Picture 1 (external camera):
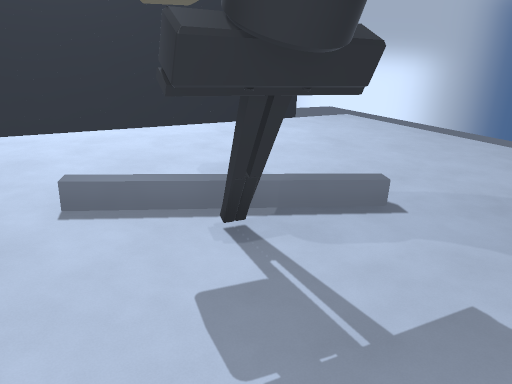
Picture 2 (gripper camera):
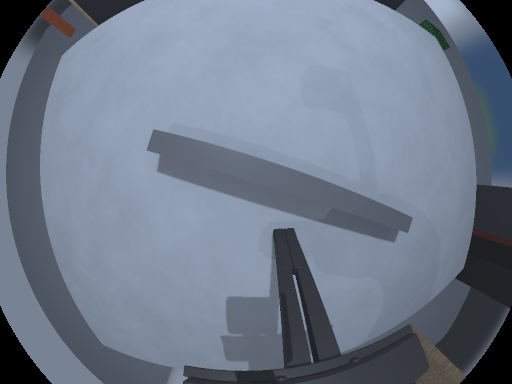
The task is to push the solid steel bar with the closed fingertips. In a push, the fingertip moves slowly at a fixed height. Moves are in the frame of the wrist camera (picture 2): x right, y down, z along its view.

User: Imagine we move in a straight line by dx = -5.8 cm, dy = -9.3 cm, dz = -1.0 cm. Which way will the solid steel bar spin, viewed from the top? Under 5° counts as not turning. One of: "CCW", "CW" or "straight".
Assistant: CW

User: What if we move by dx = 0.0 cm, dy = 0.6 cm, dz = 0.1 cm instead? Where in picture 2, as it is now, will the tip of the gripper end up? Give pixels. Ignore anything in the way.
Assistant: (282, 239)

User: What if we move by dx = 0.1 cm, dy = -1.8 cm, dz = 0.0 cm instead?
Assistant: (285, 210)

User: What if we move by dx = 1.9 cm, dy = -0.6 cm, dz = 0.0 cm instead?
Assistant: (306, 224)

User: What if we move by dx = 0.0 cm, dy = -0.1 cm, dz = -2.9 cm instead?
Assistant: (290, 241)

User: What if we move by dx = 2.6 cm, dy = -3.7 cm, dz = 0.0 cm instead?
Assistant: (314, 186)

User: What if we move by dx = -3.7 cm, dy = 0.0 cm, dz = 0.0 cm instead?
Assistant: (237, 232)
